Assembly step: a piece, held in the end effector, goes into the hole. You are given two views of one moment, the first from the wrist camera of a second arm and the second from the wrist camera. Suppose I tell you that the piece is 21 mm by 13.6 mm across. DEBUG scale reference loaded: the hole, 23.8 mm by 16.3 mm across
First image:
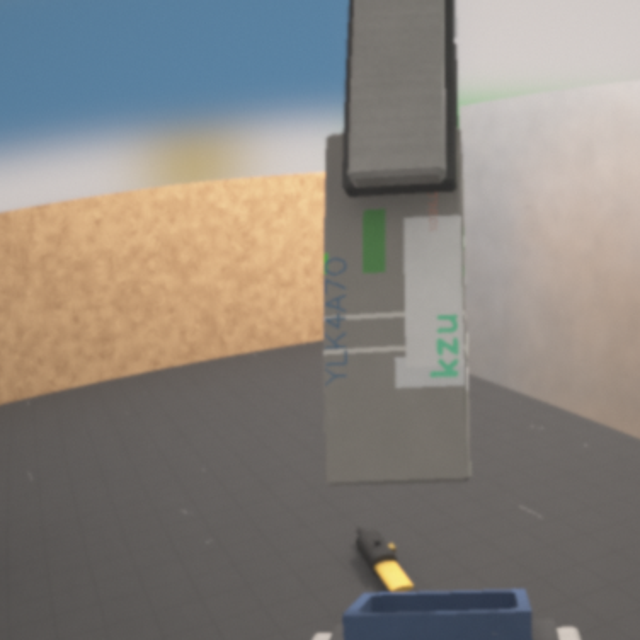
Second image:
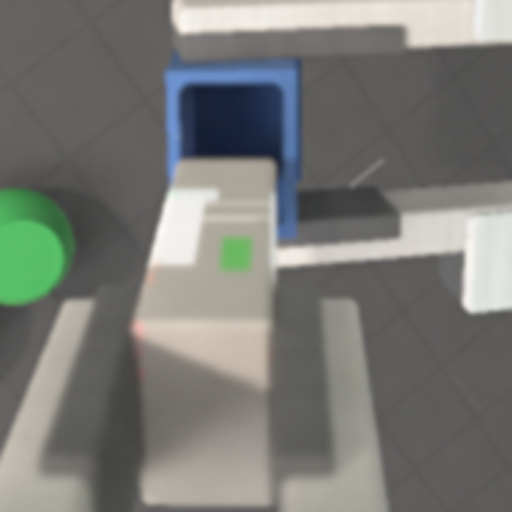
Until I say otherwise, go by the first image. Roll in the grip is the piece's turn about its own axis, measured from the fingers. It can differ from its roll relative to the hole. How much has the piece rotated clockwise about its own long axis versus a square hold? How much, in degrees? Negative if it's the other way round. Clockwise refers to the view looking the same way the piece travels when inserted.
0

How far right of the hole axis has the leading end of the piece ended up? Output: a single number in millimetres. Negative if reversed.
-5.3

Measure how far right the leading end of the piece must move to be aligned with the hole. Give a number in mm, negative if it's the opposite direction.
5.3

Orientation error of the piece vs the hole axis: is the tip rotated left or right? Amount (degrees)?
0°

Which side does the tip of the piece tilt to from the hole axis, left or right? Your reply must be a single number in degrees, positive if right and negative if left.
0
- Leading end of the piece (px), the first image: (401, 483)
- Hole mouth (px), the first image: (440, 601)
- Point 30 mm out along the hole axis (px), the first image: (433, 406)
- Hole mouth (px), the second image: (232, 156)
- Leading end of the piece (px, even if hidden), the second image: (227, 230)
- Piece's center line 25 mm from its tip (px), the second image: (219, 300)
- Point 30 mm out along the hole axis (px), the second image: (223, 221)
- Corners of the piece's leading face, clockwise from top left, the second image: (181, 163), (270, 162), (271, 294), (185, 294)
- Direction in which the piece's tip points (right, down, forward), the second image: [-0.01, -0.24, 0.97]
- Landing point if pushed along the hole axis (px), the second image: (231, 189)
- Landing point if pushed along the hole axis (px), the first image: (406, 602)
